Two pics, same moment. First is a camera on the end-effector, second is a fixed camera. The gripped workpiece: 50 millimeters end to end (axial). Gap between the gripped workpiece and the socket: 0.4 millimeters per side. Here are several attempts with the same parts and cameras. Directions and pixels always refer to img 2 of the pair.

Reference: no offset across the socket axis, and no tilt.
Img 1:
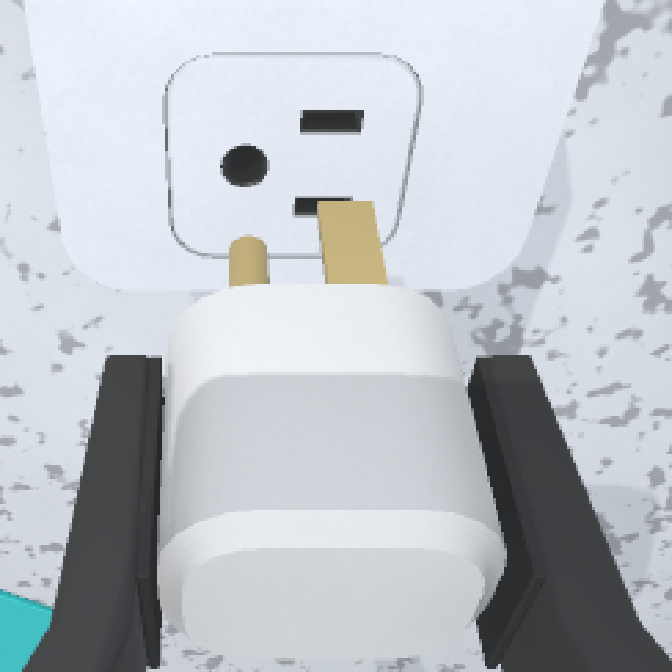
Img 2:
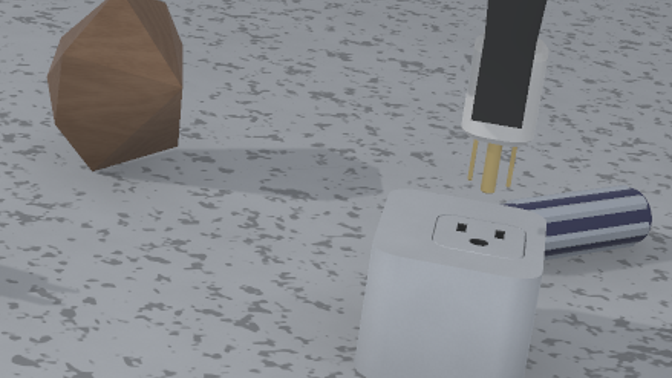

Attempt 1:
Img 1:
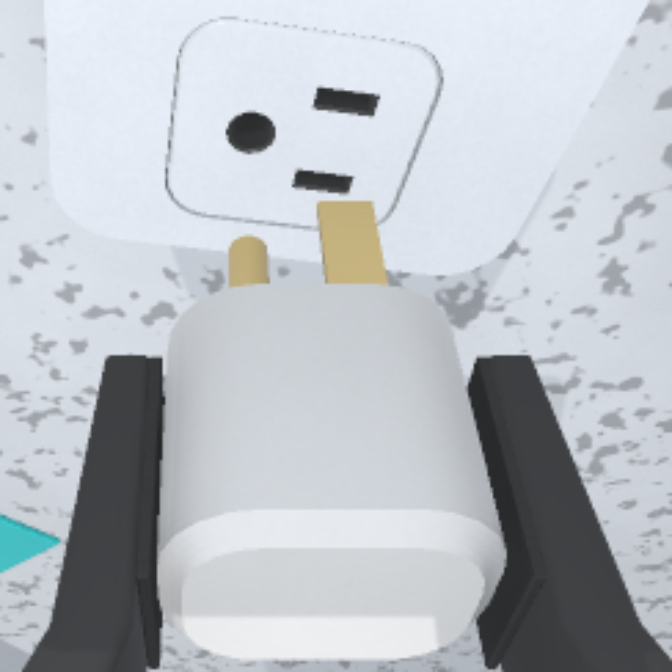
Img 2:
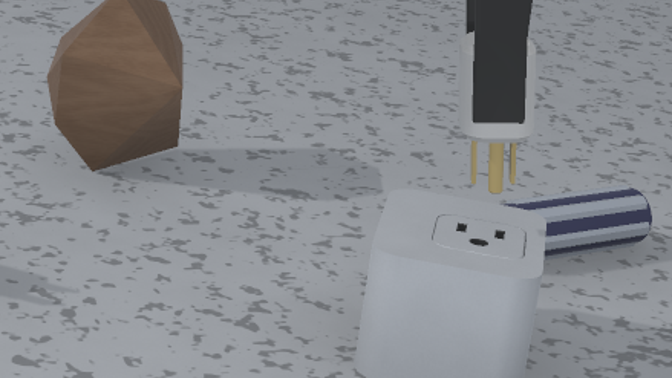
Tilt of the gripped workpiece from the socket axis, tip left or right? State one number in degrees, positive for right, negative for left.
8
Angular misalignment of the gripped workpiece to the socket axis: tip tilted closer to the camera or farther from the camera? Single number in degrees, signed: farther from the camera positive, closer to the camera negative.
-1
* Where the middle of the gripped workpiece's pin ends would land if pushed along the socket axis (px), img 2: (485, 237)

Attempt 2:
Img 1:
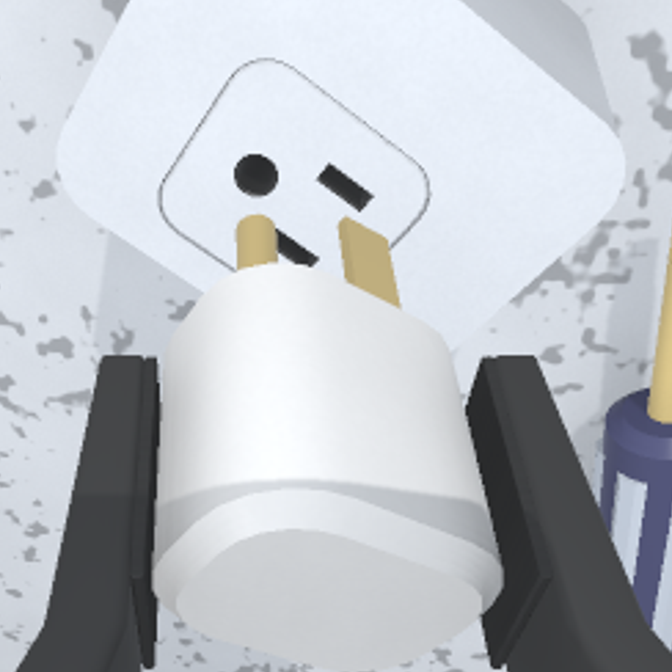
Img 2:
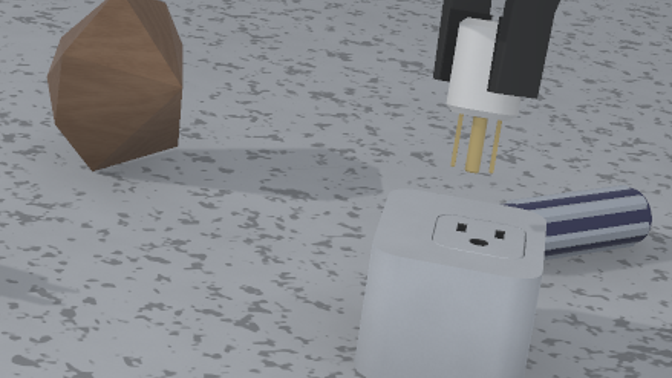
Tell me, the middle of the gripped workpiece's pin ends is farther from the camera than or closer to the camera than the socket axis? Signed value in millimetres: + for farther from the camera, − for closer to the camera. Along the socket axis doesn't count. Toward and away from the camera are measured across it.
0.5
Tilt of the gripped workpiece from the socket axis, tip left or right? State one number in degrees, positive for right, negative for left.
0
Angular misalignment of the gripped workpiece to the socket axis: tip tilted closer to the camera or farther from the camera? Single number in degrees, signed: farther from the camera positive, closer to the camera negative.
-13
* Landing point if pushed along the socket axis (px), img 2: (461, 232)
